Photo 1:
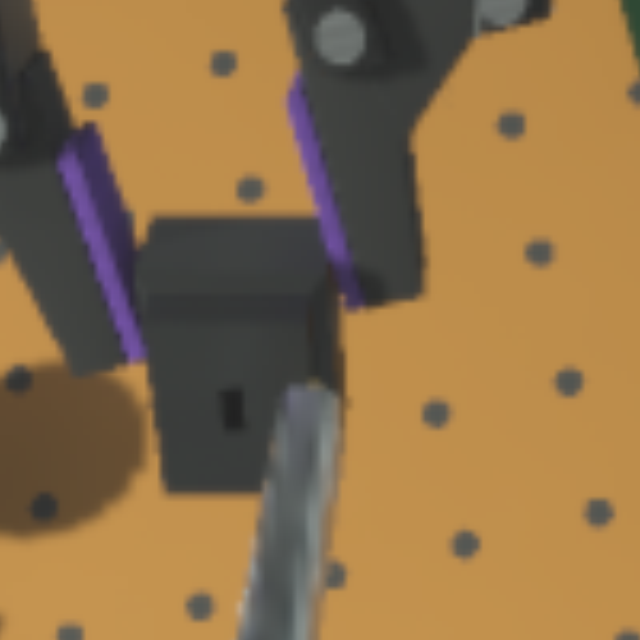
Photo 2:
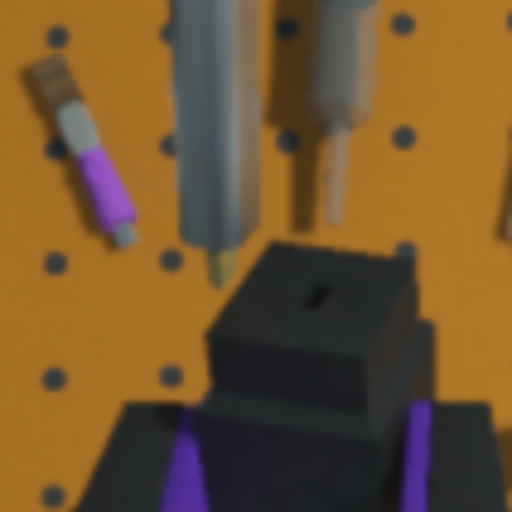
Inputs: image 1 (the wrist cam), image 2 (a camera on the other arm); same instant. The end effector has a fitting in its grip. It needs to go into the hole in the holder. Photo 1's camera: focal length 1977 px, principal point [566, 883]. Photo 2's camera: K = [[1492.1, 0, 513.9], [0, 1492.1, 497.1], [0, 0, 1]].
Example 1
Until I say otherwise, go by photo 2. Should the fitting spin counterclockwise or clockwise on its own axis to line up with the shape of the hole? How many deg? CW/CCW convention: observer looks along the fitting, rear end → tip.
Hard to tell from this view: probably between 15.0° clockwise and 23.0° counterclockwise. I'd look again from closer, or from another side.
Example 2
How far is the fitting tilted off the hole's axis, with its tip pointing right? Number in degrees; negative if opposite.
-3.9
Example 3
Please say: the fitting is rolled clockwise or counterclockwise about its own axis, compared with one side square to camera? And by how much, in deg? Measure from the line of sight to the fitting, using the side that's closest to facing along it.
Hard to tell from this view: somewhere between 39.0° clockwise and 12.0° counterclockwise. A closer look or another angle would help.
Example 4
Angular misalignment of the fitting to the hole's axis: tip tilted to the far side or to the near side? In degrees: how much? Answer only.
Near side, 4.4°
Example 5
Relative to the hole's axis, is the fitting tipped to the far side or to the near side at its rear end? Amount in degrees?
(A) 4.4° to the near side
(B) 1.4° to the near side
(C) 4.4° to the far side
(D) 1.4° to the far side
C
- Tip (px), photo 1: [316, 395]
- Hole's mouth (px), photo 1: [233, 411]
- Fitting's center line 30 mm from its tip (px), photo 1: [286, 589]
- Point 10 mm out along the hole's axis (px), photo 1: [223, 462]
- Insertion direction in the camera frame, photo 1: [-0.04, -0.65, 0.76]
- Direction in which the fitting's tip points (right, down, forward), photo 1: [0.00, -0.72, 0.69]
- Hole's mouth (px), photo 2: [315, 295]
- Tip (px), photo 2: [223, 282]
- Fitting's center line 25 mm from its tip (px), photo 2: [214, 19]
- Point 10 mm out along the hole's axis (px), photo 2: [308, 201]
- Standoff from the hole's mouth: 1.5 mm
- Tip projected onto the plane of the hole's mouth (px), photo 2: [224, 296]
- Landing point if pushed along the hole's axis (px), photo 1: [317, 388]
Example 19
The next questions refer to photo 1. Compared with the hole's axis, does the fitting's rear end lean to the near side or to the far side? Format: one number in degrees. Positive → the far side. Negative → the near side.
5.9
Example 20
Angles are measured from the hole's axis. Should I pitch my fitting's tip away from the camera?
Yes.
